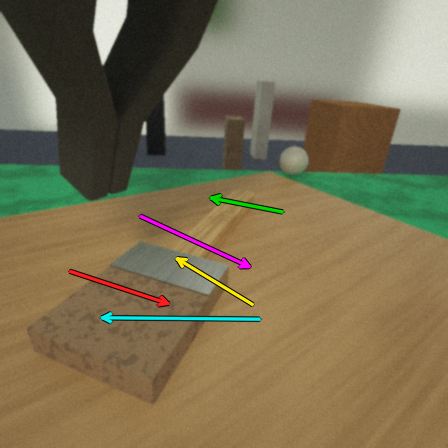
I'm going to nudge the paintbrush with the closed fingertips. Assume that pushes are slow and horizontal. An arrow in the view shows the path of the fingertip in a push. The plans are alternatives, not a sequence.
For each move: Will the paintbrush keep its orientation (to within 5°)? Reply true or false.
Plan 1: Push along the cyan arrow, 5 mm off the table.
false
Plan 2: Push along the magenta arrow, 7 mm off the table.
false
